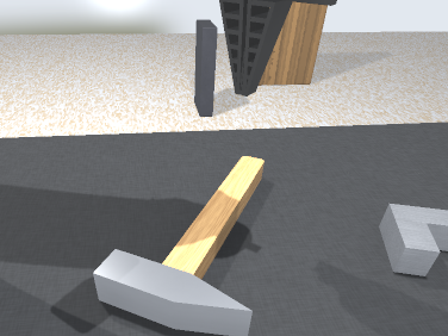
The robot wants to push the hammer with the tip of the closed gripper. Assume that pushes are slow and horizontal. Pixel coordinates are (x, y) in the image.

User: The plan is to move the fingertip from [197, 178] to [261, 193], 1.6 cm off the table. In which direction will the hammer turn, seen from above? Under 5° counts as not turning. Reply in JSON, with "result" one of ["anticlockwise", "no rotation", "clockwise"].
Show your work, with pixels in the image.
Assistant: In the image, it goes mostly right.
The center of mass is at [168, 282].
The push's line passes above the center of mass.
Pushing right, above the center of mass, turns it clockwise.
Answer: {"result": "clockwise"}
